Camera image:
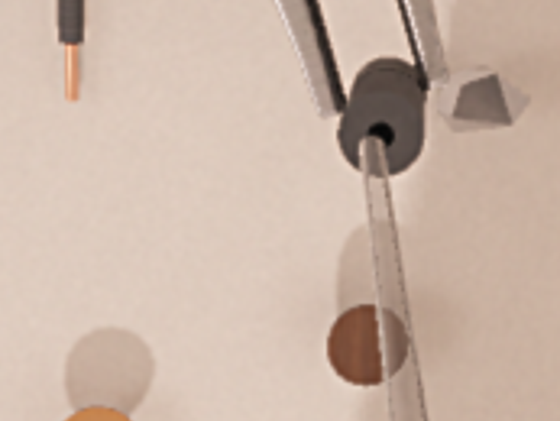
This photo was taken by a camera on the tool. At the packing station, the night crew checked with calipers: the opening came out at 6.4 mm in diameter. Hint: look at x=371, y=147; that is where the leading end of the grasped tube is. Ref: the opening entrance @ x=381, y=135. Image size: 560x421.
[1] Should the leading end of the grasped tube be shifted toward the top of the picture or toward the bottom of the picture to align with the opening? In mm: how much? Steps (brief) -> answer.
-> Tip at x=371, y=147, opening at x=381, y=135
Gap along the axis ≈ 30.3 mm
Pushed straight in, it lands at x=377, y=117
Its miss has a component of 17.4 px toward the top of the picture
Scale that way ≈ 4.3 px/mm
Offset = 17.4 / 4.3 = 4.0 mm
Answer: 4.0 mm down

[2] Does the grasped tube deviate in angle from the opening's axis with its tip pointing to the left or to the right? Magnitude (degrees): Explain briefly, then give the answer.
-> Tip at x=371, y=147
50 mm back along its center line: x=383, y=236
If it were straight, that would be at x=357, y=213
The difference has a component of 25.5 px to the right
At about 5.86 px/mm, that's 25.5 / 5.86 = 4.4 mm
Its rear end leans asin(4.4 / 50) = 5° that way, so its tip points to the left
Answer: 5 deg left

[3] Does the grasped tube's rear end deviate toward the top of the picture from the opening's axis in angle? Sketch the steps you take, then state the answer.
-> Tip at x=371, y=147
50 mm back along its center line: x=383, y=236
If it were straight, that would be at x=357, y=213
The difference has a component of 22.7 px toward the bottom of the picture
At about 5.64 px/mm, that's 22.7 / 5.64 = 4.0 mm
Its rear end leans asin(4.0 / 50) = 5° that way, so its tip points toward the top of the picture
Answer: no

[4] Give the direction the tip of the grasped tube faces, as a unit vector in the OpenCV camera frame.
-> [-0.07, -0.29, 0.95]

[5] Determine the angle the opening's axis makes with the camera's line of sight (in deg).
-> 13

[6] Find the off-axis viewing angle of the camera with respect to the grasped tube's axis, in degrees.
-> 18
